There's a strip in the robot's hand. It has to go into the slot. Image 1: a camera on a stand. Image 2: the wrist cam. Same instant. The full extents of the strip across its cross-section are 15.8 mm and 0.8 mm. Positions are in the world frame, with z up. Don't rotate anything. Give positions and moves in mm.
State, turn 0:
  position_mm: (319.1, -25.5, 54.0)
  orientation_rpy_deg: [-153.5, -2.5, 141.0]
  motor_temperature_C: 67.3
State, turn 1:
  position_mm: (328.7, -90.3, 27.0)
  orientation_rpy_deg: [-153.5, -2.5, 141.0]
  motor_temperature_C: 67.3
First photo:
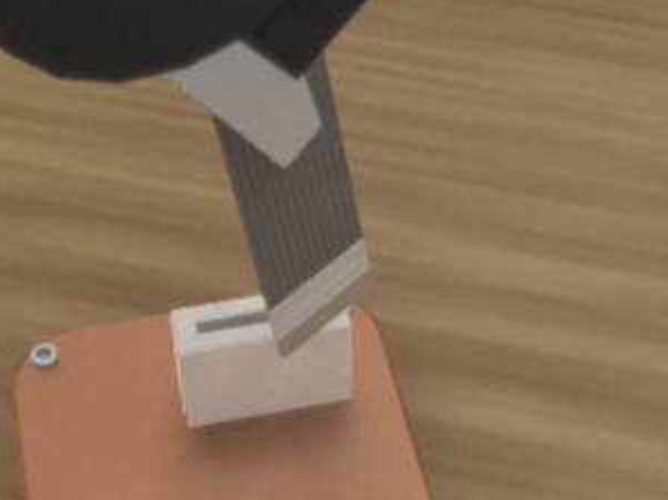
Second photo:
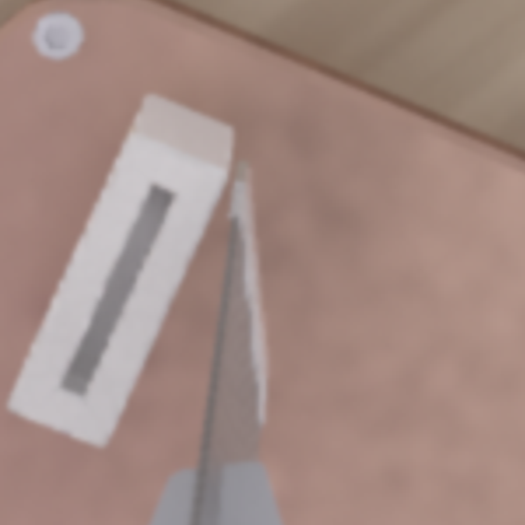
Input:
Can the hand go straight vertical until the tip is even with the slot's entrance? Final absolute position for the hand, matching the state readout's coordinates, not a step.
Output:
(328.7, -90.3, 21.2)
